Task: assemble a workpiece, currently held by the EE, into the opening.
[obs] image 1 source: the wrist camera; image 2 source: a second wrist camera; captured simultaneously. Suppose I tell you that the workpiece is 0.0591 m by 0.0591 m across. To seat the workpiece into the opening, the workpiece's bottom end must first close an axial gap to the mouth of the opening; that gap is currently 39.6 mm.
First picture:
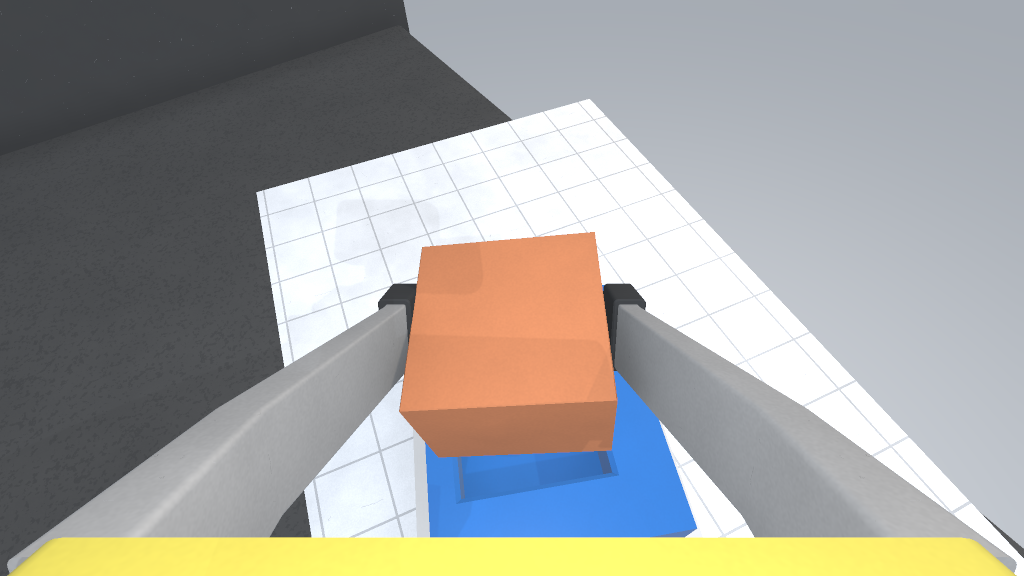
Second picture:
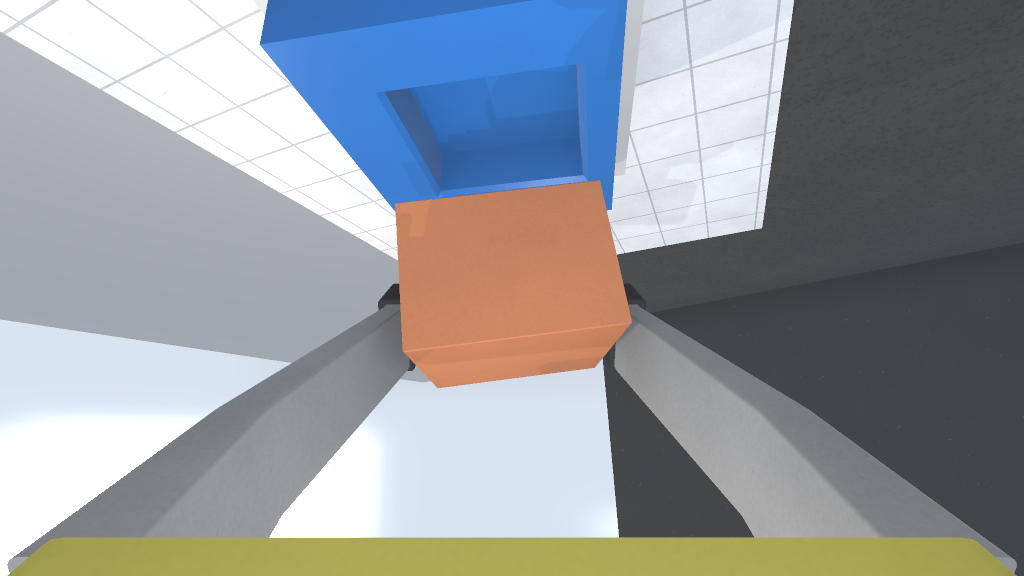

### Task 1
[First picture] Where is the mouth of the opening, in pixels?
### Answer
(524, 411)

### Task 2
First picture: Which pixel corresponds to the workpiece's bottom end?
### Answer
(522, 374)

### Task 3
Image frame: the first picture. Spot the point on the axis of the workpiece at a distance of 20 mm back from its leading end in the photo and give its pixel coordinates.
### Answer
(515, 349)

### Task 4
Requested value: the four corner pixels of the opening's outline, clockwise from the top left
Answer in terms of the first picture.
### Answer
(448, 360), (576, 340), (613, 471), (460, 497)

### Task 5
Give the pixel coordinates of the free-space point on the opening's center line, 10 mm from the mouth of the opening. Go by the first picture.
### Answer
(524, 402)

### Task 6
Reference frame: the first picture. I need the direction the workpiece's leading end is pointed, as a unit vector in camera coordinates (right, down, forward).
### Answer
[0.13, 0.58, 0.81]

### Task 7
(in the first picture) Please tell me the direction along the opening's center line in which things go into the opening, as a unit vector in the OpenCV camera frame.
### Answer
[0.03, 0.60, 0.80]

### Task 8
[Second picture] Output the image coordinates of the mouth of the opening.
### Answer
(497, 143)

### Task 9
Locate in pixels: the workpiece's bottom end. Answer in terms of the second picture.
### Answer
(500, 237)

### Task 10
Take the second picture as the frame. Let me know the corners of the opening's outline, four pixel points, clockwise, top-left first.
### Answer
(383, 96), (579, 68), (583, 179), (441, 194)

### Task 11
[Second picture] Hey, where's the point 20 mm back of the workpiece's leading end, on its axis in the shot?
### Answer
(508, 291)

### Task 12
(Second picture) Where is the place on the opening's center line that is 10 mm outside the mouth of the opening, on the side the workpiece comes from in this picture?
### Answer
(497, 166)

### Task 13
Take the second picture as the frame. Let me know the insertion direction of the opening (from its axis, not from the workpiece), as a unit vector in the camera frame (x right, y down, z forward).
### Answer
[-0.03, -0.94, 0.33]

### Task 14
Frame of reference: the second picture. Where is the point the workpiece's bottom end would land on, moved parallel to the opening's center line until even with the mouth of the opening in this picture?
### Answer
(498, 140)

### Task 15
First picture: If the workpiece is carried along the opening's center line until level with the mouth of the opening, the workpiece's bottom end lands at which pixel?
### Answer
(523, 415)

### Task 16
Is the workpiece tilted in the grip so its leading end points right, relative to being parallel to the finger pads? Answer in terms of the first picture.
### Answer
yes

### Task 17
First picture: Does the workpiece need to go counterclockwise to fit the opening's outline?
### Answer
Yes

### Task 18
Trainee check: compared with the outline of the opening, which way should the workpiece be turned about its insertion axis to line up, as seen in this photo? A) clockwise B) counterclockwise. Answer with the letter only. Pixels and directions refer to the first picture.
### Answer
B

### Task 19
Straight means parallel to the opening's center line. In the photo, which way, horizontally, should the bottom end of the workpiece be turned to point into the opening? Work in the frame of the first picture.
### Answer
Left

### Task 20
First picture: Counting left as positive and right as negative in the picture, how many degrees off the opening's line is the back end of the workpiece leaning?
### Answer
6°

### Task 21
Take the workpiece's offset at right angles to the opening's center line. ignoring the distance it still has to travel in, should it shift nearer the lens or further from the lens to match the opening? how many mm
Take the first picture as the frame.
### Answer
further from the lens, 1.7 mm

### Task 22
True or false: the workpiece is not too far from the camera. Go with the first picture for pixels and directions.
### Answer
True

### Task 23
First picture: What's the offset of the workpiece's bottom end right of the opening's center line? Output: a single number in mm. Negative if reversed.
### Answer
-0.5

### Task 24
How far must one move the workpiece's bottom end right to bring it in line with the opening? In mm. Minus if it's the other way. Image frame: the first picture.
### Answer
+0.5

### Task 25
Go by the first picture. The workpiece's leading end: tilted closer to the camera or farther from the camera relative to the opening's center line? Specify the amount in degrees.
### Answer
1° farther

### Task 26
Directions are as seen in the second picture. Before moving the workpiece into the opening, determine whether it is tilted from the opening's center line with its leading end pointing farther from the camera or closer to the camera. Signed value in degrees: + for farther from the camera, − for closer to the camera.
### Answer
+1

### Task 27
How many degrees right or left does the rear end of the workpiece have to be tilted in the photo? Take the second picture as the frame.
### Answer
6° left.

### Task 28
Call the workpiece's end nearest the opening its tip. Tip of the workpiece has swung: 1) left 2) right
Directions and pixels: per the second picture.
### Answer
1

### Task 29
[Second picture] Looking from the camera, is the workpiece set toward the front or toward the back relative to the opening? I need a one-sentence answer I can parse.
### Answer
It is set toward the front.
